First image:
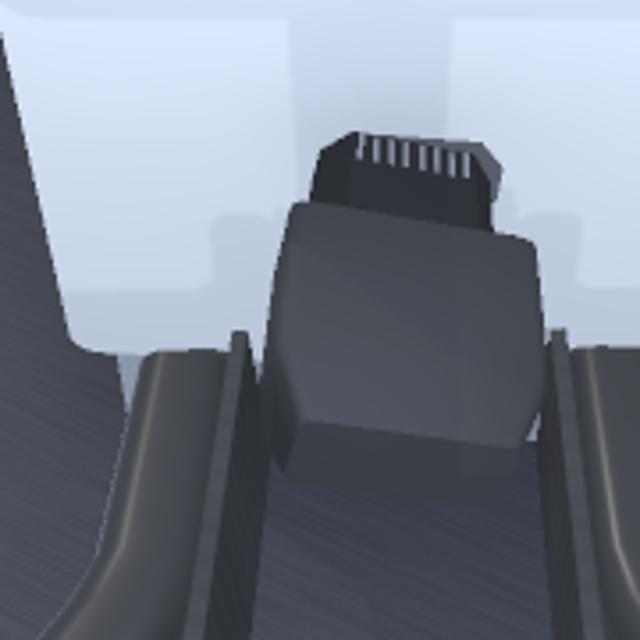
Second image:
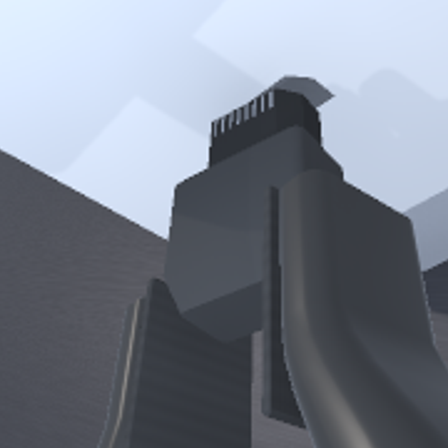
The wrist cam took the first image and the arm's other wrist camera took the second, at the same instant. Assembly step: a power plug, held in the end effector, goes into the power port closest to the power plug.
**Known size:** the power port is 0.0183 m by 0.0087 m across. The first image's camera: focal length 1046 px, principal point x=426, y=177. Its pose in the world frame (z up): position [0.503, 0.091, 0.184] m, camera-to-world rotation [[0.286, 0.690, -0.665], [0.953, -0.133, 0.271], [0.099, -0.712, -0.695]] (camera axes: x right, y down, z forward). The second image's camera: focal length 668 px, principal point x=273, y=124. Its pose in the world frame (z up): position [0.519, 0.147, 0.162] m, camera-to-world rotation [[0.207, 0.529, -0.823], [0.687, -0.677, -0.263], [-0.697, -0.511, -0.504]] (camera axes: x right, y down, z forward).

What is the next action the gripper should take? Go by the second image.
Turn the power plug 9° counterclockwise, as seen from its tail end. Move the power plug 3 mm right and 1 mm farther from the camera. Then slide it straight in.
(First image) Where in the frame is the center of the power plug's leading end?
x=404, y=170
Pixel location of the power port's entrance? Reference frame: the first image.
x=417, y=168
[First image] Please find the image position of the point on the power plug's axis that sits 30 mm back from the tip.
x=400, y=423
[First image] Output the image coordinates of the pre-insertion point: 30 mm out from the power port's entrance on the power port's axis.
x=415, y=410
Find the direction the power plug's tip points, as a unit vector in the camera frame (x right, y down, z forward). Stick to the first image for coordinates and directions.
[0.00, -0.70, 0.71]
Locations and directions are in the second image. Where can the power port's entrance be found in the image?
x=275, y=110
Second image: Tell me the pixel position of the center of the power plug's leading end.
x=258, y=119
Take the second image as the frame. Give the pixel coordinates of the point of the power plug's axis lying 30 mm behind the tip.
x=256, y=281
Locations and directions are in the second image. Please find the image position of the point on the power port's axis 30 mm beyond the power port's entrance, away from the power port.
x=276, y=265
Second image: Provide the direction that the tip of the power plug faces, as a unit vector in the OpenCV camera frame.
[0.00, -0.70, 0.71]
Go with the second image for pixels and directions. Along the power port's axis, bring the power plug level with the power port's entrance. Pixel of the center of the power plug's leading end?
x=259, y=107
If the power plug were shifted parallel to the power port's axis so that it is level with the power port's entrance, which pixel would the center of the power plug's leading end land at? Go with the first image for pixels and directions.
x=404, y=151
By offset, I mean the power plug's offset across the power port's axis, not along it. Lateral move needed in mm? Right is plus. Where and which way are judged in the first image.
1 mm
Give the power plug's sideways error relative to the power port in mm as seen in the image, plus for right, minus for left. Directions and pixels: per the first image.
-1 mm
